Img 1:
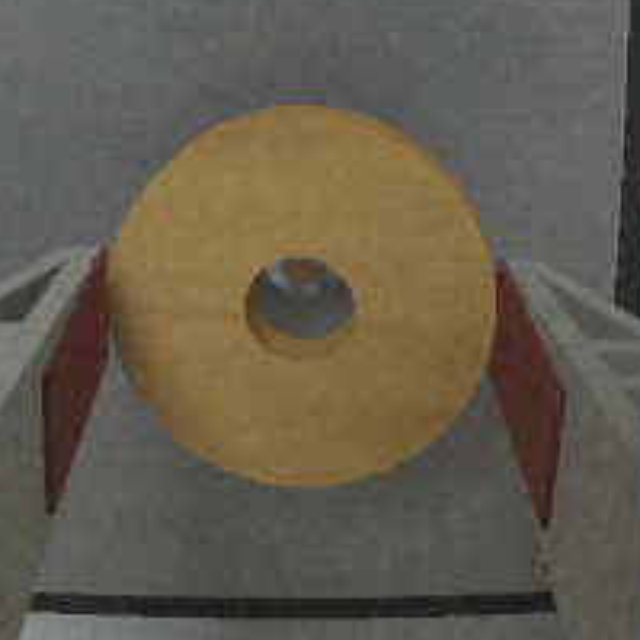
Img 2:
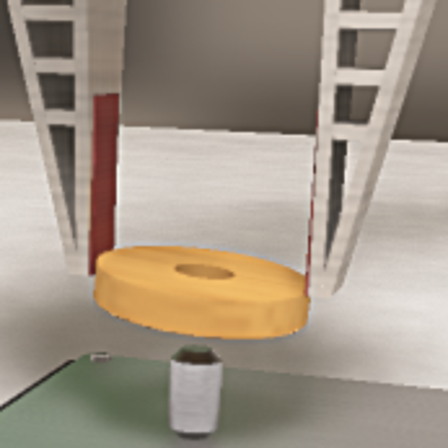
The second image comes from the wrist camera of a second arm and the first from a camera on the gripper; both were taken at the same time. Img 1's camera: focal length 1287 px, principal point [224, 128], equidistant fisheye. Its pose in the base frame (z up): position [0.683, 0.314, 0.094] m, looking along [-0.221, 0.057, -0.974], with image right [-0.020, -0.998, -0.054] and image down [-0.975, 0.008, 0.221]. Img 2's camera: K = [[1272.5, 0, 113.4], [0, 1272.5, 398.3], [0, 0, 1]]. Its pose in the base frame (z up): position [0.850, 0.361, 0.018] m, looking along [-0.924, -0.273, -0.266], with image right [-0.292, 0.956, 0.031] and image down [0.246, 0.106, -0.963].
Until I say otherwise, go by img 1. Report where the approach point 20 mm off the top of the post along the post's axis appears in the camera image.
[306, 333]
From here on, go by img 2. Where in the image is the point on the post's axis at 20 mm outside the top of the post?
[202, 232]
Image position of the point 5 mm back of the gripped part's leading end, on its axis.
[203, 279]
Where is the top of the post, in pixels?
[196, 348]
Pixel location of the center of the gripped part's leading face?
[199, 307]
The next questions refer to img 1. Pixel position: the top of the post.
[304, 261]
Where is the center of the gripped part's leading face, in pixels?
[305, 290]
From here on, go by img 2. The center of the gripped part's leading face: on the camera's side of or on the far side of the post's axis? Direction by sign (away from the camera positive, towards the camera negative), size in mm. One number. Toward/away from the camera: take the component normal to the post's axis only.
0.6
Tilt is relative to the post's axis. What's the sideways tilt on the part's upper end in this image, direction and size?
Right, 4°
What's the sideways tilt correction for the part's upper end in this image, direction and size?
Left, 4°
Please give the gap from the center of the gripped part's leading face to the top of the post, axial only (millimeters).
7.1 mm
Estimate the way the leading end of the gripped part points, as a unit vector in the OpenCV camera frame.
[-0.10, 0.94, 0.33]
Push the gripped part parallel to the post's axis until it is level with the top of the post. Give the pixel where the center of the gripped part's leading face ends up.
[197, 347]
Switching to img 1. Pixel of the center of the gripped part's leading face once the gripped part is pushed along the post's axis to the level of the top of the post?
[304, 266]
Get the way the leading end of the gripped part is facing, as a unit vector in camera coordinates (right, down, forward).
[0.14, -0.18, 0.97]
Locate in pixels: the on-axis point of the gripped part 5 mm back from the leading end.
[300, 305]
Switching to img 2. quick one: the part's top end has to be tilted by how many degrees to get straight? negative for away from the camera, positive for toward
-4°
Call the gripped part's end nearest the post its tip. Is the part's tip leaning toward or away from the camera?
It's leaning away from the camera.
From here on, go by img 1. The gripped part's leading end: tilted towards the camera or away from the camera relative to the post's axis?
Away
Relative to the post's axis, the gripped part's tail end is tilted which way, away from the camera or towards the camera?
Towards
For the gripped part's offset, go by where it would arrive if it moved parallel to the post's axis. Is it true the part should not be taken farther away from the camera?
Yes
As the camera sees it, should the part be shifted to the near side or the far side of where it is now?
the near side
